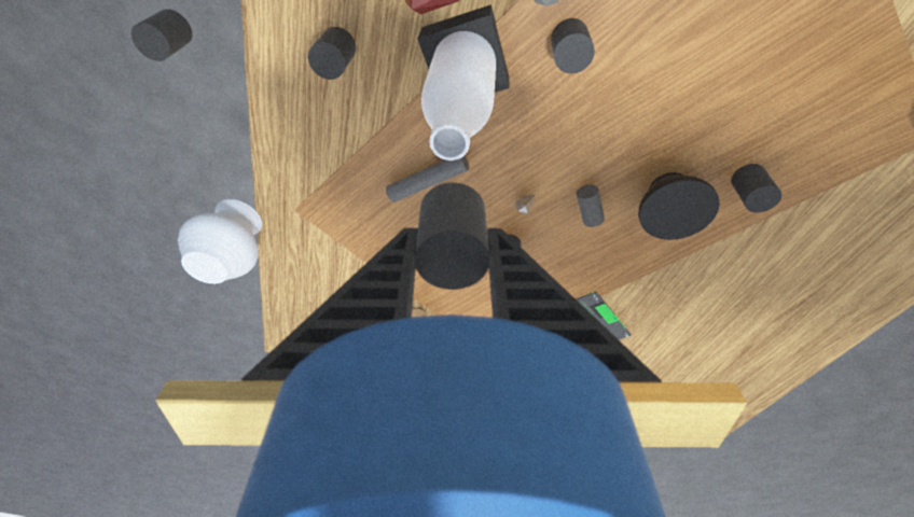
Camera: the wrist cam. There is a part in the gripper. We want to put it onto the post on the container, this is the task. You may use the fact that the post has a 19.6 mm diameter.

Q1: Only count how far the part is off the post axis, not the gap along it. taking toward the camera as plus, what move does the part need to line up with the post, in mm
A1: -12 mm

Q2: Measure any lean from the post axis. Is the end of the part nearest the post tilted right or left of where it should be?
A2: left

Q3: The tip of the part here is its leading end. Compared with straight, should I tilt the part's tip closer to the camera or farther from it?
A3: Closer to the camera.

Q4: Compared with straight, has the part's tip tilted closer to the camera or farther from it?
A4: Farther from the camera.

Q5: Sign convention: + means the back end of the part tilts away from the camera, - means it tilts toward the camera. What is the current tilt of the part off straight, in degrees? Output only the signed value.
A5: -6

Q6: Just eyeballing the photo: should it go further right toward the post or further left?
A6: It should go further left.
